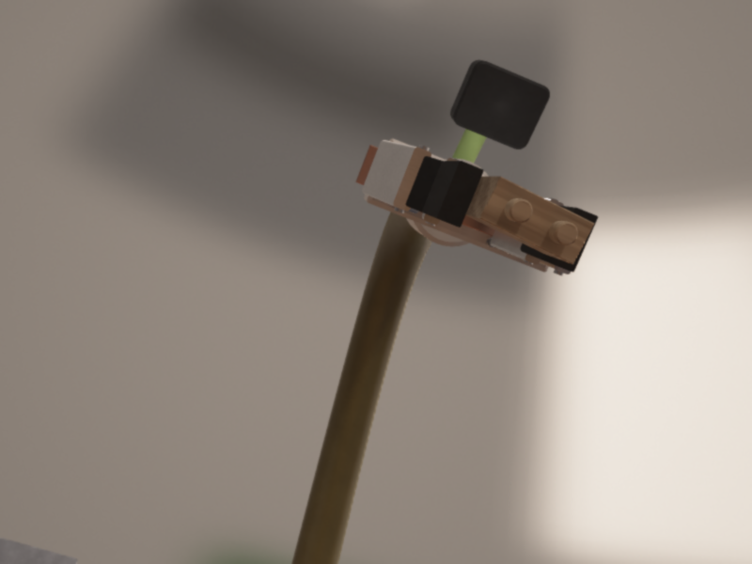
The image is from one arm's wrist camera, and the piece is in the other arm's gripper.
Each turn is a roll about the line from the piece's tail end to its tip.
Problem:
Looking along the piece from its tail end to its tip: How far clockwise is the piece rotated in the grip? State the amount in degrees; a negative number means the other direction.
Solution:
-4
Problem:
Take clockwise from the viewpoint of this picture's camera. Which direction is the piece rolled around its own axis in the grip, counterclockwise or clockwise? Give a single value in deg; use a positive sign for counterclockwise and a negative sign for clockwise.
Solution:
-4
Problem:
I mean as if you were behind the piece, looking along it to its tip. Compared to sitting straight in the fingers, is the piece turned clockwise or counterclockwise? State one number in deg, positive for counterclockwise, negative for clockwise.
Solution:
4
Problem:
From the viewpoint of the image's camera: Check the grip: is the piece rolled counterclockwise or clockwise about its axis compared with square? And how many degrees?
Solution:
clockwise, 4°
